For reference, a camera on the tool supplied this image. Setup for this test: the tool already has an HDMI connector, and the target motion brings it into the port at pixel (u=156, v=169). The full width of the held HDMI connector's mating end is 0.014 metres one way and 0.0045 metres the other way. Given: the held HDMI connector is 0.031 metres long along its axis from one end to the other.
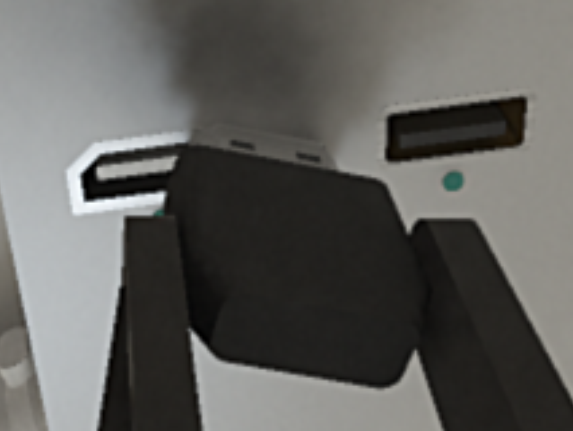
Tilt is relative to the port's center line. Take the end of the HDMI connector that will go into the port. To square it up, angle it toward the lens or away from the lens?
Toward the lens
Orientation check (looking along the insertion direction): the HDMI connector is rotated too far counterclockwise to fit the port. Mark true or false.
False
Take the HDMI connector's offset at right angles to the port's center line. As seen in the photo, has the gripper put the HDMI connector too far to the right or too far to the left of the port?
It has put it too far to the right.
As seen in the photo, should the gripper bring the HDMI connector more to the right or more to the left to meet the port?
It should bring it more to the left.
